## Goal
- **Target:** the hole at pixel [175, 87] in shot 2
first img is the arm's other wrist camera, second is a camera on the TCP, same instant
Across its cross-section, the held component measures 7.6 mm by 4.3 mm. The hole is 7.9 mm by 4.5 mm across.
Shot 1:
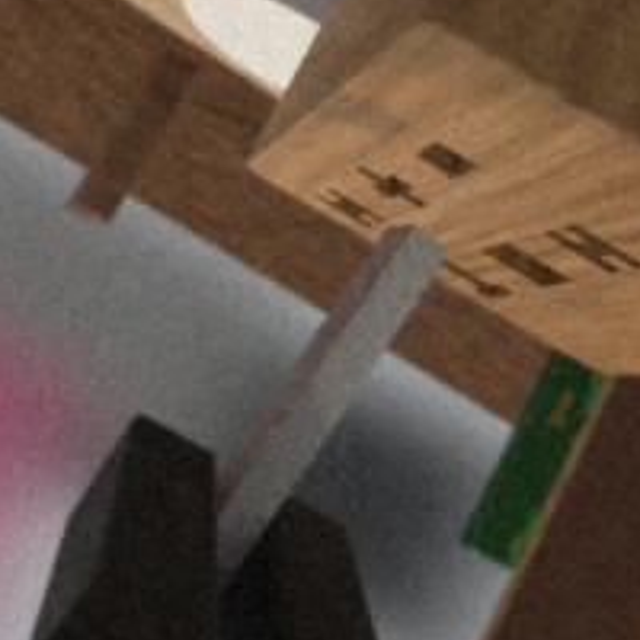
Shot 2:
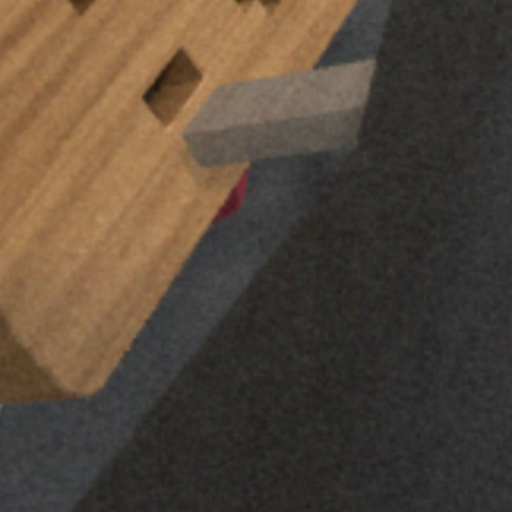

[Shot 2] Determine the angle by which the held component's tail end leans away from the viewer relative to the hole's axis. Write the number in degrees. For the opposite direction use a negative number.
6.3

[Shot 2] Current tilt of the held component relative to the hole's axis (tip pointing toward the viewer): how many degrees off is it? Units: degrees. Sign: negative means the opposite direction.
6.3

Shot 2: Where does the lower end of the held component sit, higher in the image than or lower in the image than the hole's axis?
lower

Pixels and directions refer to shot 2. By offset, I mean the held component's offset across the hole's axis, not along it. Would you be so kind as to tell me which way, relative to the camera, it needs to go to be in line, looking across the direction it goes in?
Away from the camera

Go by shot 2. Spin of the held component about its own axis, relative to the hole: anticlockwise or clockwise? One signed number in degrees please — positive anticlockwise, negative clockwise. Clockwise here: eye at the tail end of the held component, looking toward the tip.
-4.1

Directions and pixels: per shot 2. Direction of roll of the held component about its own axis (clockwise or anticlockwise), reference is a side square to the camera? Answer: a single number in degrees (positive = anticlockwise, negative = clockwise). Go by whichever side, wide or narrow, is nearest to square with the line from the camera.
33.3

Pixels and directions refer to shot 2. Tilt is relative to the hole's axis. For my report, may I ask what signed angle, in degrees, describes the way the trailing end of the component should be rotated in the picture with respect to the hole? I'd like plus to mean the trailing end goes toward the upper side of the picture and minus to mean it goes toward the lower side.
+2.7°
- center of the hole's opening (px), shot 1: [444, 161]
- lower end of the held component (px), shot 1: [418, 238]
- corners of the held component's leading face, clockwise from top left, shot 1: [387, 225], [413, 224], [451, 252], [422, 252]
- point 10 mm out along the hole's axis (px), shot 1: [398, 250]
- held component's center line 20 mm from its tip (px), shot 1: [295, 421]
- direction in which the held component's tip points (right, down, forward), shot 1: [0.56, -0.82, 0.14]
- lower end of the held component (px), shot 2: [209, 126]
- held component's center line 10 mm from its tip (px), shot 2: [293, 113]
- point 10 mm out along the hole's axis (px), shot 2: [244, 71]
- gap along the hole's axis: 10 mm
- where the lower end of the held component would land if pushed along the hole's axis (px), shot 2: [140, 140]
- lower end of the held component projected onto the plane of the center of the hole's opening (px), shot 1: [466, 146]

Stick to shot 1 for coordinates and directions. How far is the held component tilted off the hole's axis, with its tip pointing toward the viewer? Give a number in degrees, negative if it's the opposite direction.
2.4
